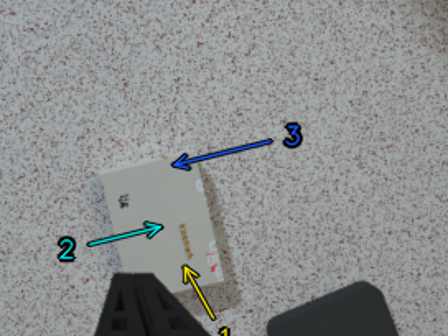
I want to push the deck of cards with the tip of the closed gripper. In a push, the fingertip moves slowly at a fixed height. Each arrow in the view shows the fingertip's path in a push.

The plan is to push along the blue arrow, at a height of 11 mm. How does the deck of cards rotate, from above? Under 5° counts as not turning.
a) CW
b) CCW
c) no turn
b
